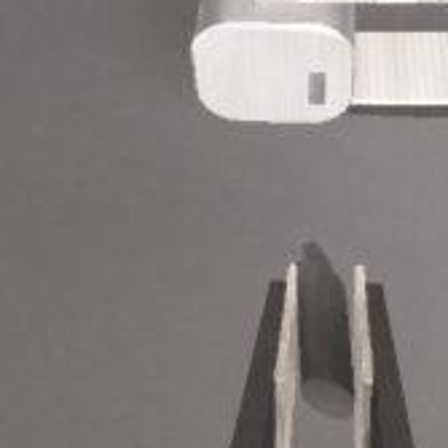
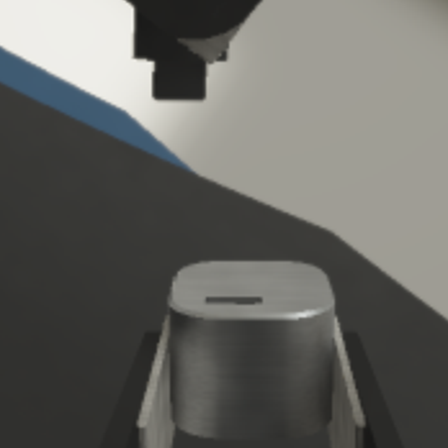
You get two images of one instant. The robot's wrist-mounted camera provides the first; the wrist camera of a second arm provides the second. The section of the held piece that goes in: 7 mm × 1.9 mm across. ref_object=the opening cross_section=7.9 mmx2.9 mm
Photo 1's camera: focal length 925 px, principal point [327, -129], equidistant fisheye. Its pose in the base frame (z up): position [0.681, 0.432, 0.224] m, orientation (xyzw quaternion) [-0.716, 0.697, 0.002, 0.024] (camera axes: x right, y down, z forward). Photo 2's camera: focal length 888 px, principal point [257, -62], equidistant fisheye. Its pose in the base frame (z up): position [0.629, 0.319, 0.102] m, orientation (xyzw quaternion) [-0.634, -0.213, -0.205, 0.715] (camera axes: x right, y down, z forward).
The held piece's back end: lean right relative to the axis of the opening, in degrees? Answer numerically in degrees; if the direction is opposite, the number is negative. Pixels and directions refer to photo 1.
4.7

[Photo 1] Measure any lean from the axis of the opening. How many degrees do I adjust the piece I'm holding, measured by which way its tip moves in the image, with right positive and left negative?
4.7°

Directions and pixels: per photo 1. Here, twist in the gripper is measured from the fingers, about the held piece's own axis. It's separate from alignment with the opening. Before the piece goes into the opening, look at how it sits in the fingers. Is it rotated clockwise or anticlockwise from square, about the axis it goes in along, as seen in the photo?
It's rotated anticlockwise from square.

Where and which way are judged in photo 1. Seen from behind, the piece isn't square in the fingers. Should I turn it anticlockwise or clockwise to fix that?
clockwise

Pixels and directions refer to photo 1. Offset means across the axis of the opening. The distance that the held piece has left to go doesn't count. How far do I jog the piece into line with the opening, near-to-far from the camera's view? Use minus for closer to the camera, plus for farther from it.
-7.3 mm

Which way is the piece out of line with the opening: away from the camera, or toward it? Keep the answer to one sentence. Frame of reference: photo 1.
It is out of line away from the camera.

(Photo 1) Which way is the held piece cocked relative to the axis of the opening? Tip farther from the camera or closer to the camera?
Farther

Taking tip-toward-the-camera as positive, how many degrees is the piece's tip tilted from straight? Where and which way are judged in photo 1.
-3.6 degrees

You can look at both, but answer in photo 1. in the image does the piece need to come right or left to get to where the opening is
left

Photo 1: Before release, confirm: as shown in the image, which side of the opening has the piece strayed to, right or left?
Right

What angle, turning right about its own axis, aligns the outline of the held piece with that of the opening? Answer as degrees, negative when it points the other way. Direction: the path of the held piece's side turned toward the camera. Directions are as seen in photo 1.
23.1

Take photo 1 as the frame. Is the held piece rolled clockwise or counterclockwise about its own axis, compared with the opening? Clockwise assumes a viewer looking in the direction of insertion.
Counterclockwise
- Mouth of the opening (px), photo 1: [317, 88]
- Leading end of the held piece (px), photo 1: [318, 254]
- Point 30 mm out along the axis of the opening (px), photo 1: [312, 235]
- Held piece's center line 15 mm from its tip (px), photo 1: [324, 335]
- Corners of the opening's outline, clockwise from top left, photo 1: [308, 71], [326, 72], [325, 104], [308, 104]
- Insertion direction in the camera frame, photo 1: [0.02, -0.54, 0.84]
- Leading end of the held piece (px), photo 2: [178, 99]
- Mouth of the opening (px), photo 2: [233, 300]
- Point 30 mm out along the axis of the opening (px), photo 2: [233, 87]
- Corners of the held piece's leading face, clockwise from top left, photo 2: [151, 98], [200, 97], [205, 100], [155, 100]
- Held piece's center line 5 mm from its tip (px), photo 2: [180, 62]
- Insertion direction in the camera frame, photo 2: [0.00, 1.00, -0.08]
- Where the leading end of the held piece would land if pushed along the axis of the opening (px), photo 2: [180, 302]
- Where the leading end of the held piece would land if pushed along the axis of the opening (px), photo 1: [321, 117]
